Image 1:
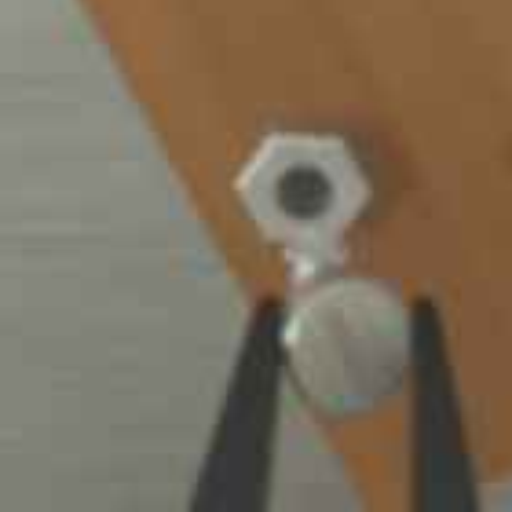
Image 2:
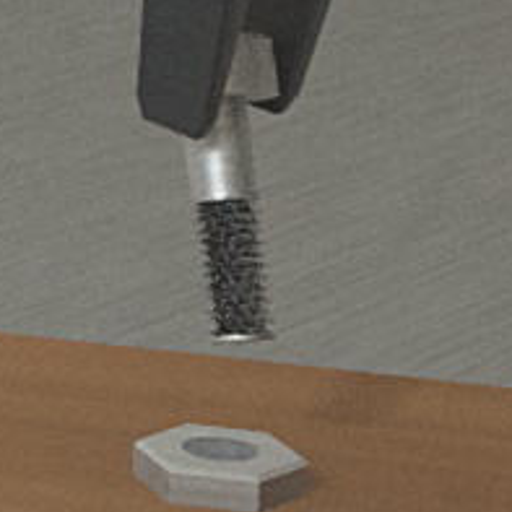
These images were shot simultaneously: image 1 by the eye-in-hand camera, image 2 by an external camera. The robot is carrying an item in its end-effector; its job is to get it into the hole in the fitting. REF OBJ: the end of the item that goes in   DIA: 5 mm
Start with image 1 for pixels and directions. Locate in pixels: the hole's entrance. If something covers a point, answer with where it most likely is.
(304, 193)
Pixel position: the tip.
(315, 252)
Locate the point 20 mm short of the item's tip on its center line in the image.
(347, 341)
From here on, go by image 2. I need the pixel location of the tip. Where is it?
(243, 341)
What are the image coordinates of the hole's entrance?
(221, 449)
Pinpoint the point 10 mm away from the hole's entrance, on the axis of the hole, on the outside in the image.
(226, 314)
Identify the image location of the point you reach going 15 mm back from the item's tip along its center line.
(216, 133)
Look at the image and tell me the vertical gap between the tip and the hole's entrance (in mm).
8 mm
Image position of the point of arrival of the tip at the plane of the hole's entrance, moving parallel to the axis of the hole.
(239, 446)
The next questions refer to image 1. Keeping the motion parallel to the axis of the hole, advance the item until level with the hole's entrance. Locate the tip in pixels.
(321, 199)
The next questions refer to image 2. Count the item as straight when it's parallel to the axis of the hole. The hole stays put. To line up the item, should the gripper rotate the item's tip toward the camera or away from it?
Rotate the tip 18° away from the camera.
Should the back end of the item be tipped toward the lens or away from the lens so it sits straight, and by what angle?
Toward the lens, 18°
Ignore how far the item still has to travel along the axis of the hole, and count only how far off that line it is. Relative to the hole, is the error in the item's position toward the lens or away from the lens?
Away from the lens
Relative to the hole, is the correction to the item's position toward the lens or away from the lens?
Toward the lens
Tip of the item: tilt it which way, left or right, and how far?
9° to the left
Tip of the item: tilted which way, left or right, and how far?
9° to the right
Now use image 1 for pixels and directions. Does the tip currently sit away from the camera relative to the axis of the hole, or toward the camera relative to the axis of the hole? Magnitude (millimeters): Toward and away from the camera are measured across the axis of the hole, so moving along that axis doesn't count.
0 mm
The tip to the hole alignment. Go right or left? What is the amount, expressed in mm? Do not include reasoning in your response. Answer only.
left, 2 mm
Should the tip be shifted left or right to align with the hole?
left
